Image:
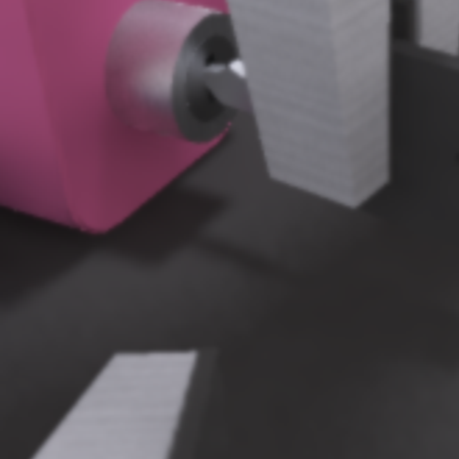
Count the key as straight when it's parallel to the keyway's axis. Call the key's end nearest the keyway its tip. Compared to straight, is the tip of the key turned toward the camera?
No
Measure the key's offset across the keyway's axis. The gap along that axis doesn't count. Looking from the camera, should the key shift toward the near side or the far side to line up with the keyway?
Far side
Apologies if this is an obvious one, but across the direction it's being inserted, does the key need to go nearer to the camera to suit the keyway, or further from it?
further
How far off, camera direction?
1.6 mm too close to the camera.
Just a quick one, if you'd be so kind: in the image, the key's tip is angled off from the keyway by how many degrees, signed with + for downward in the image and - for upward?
-4°
